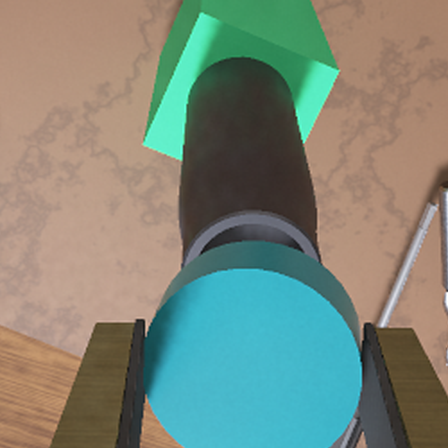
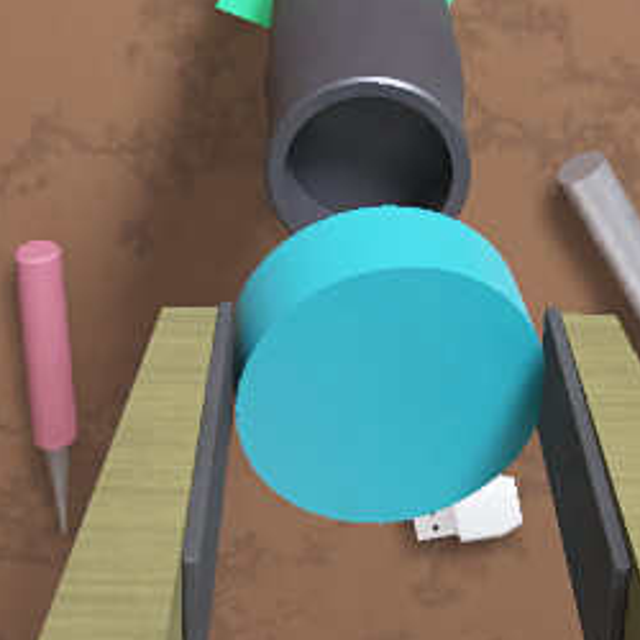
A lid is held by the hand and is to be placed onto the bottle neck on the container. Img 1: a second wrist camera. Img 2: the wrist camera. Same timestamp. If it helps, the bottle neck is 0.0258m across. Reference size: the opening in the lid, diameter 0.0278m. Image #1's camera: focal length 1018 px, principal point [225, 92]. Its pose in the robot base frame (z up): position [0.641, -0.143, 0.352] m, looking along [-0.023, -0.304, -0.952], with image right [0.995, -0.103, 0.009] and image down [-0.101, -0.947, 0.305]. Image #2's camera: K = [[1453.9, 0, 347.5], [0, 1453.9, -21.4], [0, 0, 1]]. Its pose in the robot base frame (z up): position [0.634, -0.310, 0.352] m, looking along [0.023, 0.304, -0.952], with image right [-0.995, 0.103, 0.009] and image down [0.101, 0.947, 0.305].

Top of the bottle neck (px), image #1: [252, 276]
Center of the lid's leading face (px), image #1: [257, 337]
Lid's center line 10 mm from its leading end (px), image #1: [250, 368]
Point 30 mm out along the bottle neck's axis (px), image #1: [258, 370]
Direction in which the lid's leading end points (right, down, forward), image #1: [0.12, -0.21, 0.97]
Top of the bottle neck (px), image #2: [368, 174]
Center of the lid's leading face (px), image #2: [376, 331]
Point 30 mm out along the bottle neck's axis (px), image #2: [374, 298]
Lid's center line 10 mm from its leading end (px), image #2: [391, 392]
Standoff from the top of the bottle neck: 28.6 mm
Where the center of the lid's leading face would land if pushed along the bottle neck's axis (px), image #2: [369, 209]
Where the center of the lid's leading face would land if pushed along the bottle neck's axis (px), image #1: [251, 252]
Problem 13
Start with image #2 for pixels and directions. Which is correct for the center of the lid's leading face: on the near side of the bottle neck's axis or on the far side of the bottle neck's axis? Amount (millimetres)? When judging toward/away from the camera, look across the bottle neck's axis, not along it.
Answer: Far side, 4.9 mm
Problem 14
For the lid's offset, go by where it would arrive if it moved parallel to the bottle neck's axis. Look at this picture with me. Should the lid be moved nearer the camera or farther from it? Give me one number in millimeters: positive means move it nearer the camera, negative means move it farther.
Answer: +4.9 mm
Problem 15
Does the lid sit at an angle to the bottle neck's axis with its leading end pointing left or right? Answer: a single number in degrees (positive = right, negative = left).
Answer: -7
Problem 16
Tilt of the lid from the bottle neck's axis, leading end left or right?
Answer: Left
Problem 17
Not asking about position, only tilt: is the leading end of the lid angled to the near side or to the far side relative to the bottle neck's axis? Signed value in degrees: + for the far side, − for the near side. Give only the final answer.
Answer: -6
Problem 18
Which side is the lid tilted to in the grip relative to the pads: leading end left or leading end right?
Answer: Left
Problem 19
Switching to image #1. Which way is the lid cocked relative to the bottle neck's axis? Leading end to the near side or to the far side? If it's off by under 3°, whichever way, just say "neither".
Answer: Far side
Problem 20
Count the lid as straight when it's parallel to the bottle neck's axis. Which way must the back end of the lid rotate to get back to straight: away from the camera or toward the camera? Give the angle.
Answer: Away from the camera, 6°
